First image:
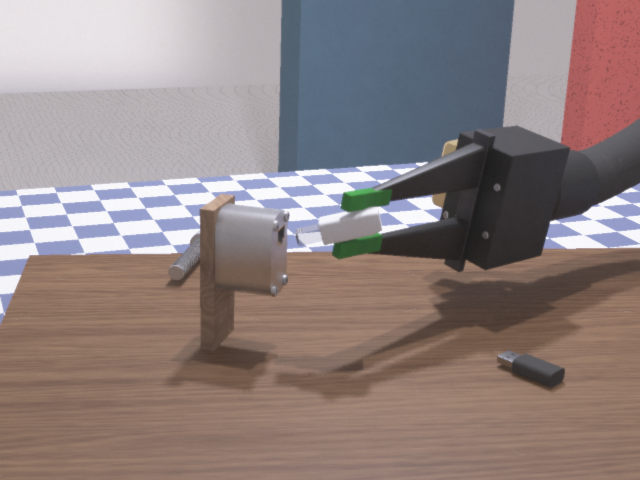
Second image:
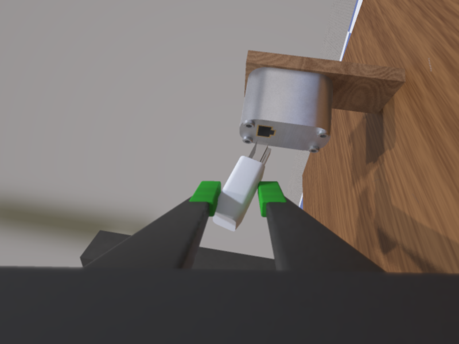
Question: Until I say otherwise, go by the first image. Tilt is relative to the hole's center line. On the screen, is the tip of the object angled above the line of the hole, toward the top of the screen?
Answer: No
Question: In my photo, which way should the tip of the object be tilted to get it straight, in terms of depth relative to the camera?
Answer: Away from the camera
